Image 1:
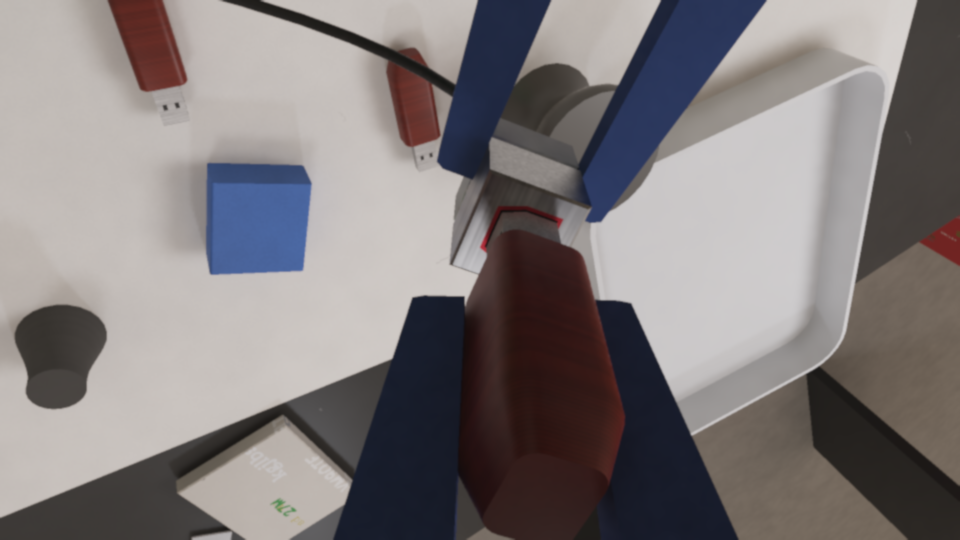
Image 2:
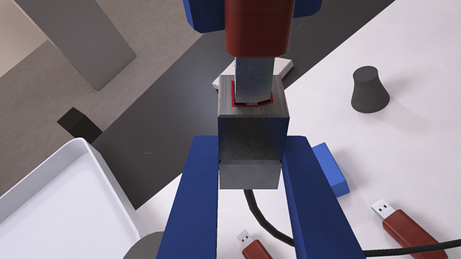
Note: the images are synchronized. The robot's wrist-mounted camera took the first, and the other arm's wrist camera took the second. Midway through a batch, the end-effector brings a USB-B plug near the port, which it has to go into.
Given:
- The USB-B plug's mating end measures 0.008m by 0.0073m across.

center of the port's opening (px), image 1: (518, 237)
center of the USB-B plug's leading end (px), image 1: (519, 238)
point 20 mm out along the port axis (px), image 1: (526, 322)
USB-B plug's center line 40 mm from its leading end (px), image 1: (540, 462)
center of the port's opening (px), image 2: (251, 93)
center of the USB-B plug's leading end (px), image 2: (251, 92)
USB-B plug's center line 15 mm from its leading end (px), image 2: (256, 25)
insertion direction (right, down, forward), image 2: [0.00, 0.73, 0.68]
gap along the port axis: 0.4 mm
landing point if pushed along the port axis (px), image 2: (251, 93)
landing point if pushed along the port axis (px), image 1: (519, 237)
